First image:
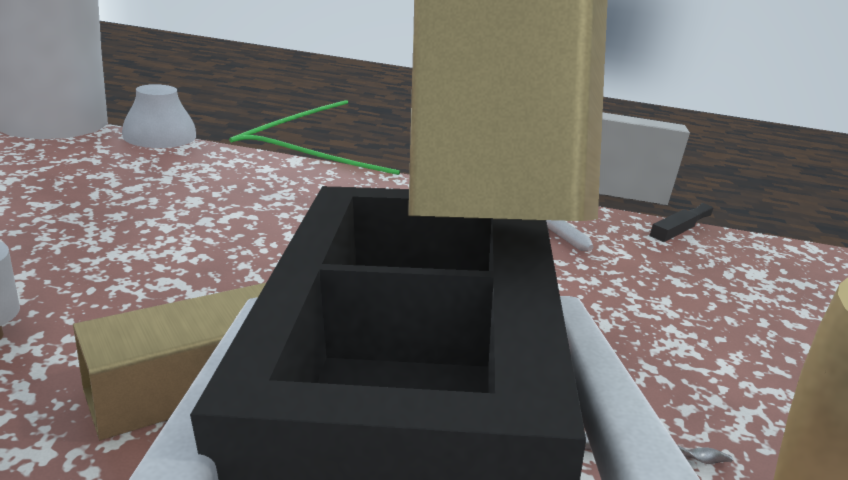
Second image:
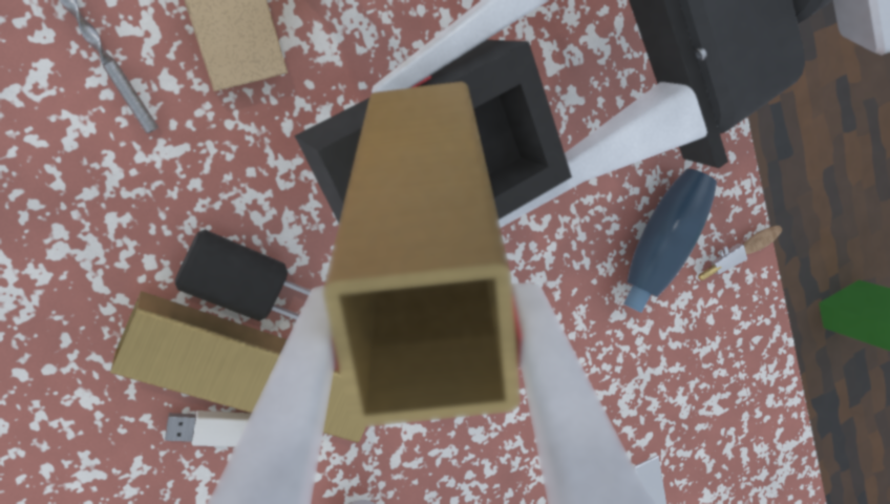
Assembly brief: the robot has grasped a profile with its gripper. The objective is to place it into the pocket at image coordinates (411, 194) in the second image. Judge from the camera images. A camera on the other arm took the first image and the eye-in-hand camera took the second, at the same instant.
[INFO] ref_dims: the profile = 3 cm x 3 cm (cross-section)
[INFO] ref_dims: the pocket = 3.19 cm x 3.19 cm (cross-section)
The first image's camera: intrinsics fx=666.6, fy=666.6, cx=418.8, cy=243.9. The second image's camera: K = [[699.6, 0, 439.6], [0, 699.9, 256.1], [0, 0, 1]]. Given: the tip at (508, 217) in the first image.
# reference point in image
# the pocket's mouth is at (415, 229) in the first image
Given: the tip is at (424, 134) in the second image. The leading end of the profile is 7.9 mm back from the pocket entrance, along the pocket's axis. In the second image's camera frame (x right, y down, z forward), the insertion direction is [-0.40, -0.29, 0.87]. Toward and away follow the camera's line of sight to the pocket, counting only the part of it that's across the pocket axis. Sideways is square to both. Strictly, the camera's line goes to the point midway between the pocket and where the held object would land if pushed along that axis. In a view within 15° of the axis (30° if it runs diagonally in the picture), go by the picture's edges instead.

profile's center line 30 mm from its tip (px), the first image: (514, 53)
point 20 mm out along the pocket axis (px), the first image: (414, 136)
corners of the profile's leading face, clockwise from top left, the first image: (404, 215), (454, 214), (598, 219), (582, 221)
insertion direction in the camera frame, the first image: [0.00, 0.89, 0.46]
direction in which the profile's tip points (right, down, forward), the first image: [-0.03, 1.00, 0.06]
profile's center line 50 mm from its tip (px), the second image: (424, 198)
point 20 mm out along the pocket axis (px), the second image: (435, 208)
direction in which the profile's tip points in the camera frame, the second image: [-0.02, -0.47, 0.88]
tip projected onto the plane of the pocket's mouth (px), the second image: (414, 131)
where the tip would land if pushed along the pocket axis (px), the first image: (506, 254)

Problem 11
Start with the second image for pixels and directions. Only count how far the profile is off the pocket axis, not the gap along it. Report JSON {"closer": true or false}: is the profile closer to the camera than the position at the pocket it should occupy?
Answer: {"closer": true}

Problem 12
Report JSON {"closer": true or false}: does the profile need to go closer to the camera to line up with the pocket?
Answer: {"closer": false}

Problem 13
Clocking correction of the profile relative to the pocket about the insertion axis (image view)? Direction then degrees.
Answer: CCW 15 deg

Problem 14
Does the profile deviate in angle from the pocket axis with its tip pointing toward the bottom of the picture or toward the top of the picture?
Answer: up

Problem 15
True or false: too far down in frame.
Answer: False

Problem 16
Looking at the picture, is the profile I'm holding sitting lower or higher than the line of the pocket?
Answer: higher

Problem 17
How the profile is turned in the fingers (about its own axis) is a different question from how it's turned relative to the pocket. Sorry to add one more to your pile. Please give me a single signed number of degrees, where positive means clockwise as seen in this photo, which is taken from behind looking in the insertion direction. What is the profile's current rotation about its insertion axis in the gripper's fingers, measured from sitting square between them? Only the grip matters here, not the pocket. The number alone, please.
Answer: -6

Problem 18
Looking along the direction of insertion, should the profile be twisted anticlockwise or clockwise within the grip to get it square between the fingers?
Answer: clockwise

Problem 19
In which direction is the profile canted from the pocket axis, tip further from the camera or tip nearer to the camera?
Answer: further

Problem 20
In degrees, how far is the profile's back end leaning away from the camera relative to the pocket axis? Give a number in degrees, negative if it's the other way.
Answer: -15
